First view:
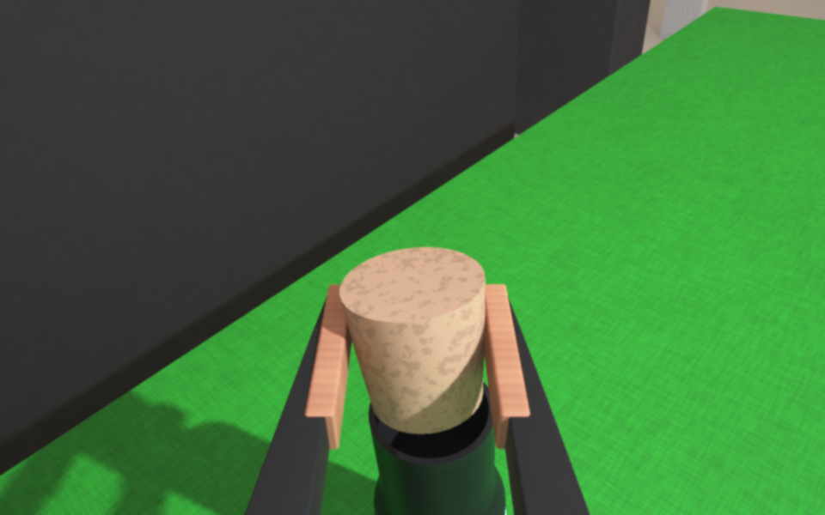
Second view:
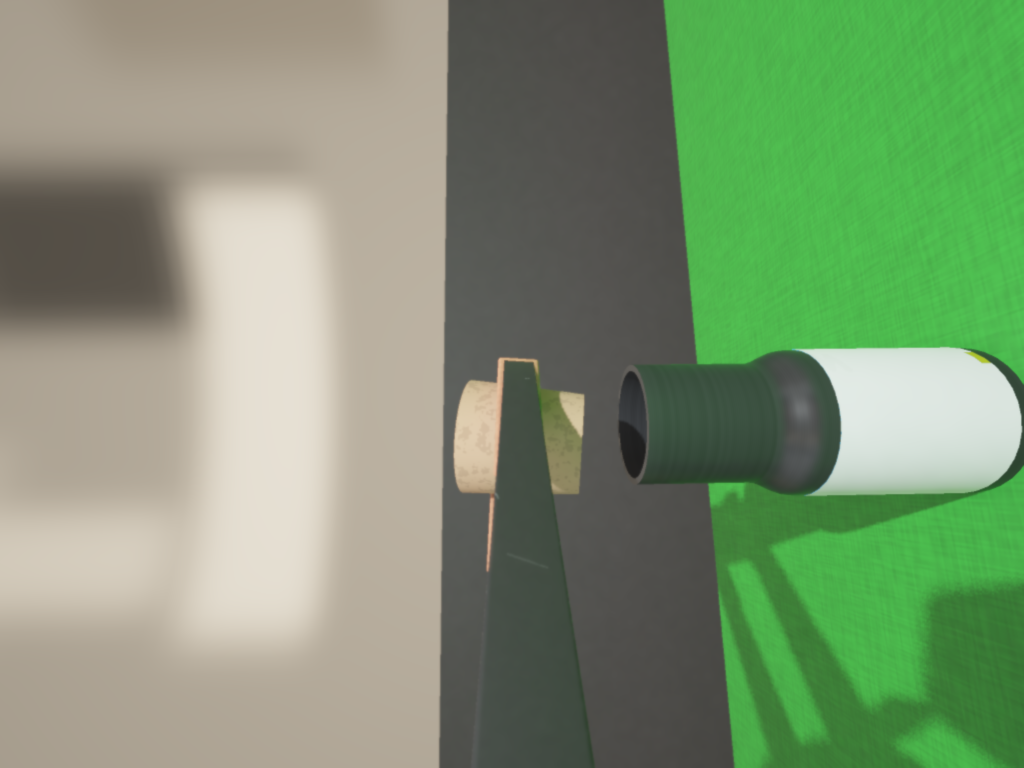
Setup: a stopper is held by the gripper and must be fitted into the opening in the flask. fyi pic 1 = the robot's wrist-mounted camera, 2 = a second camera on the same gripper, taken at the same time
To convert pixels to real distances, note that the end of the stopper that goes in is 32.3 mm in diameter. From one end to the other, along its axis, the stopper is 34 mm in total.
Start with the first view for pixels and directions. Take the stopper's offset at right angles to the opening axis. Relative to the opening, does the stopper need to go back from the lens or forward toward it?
Back from the lens, 7.9 mm.
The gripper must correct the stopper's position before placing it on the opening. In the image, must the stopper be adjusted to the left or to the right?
To the right
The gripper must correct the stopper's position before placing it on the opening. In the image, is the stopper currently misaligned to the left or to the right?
To the left
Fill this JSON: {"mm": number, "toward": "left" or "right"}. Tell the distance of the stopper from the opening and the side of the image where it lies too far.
{"mm": 0.9, "toward": "left"}
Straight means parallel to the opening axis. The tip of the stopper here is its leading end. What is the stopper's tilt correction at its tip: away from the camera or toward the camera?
The tip needs 9.6° away from the camera.
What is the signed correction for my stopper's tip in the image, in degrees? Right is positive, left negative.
-1.7°
